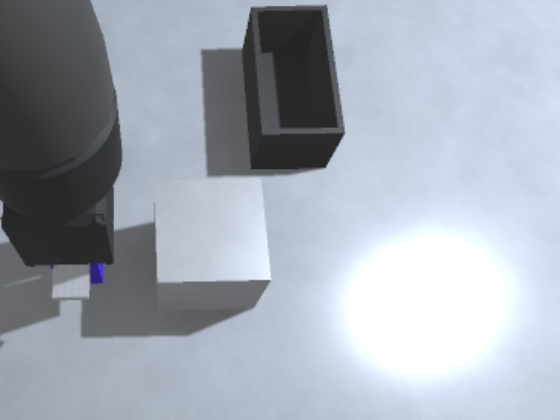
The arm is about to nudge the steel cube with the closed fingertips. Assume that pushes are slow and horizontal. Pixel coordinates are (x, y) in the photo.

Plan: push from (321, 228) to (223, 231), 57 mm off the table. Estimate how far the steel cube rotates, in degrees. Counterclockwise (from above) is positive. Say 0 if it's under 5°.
0
